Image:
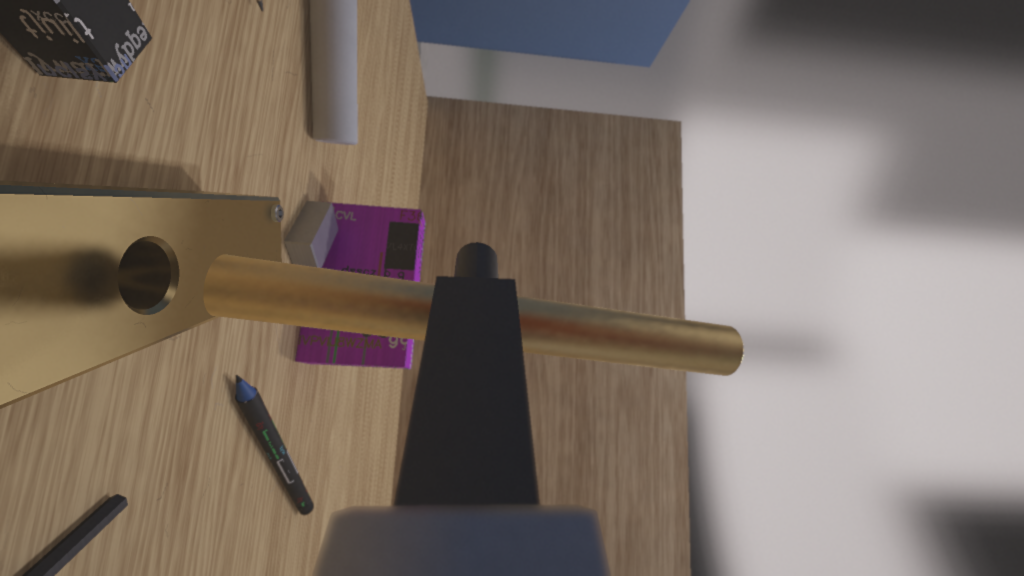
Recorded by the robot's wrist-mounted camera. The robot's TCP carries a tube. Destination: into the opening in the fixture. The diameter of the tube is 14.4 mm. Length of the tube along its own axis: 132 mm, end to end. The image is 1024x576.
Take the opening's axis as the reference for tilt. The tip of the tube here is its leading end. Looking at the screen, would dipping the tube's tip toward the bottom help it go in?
Yes
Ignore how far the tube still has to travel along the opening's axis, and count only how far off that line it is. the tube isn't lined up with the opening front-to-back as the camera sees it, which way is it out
back, away from the camera
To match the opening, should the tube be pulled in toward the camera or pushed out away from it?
Pulled in
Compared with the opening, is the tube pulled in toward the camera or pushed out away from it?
Pushed out
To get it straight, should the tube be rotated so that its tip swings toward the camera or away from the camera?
Away from the camera
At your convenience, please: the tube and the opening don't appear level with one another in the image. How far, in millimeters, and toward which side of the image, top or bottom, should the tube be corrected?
Toward the top, 1.2 mm
